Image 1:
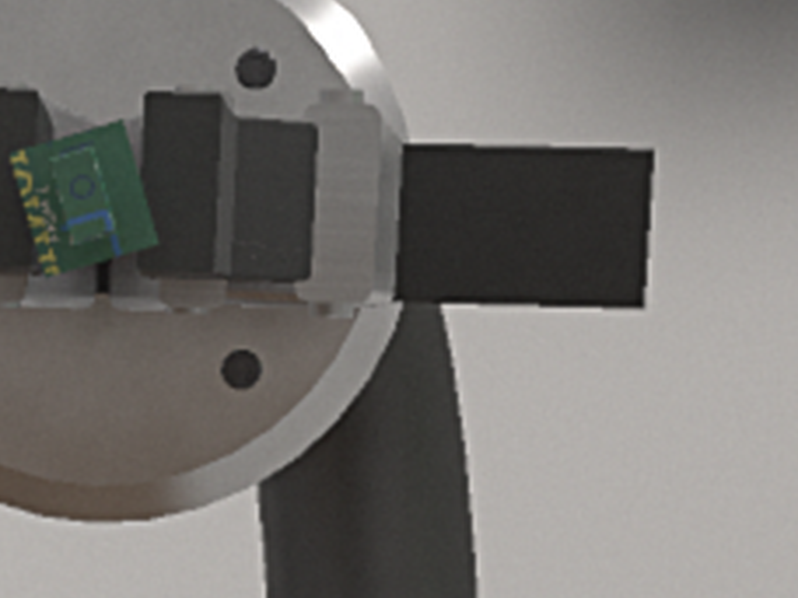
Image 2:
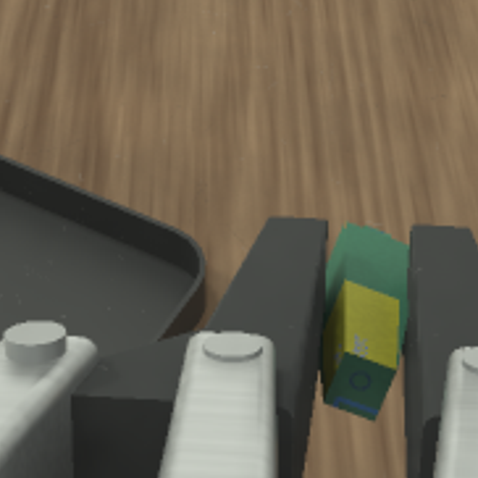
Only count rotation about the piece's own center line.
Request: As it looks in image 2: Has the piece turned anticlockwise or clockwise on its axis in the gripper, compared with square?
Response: Clockwise
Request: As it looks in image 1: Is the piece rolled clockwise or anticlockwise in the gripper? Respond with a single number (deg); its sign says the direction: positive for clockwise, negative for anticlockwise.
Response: -18
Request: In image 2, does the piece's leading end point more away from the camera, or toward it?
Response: Away
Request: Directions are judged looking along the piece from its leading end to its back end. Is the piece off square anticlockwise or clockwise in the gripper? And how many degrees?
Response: Anticlockwise, 18°
